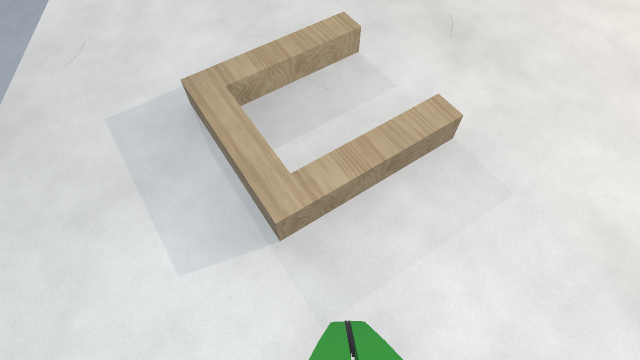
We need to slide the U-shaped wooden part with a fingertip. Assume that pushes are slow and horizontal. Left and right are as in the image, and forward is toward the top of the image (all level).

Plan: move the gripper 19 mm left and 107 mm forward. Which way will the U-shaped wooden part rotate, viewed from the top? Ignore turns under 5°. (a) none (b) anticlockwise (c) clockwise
a
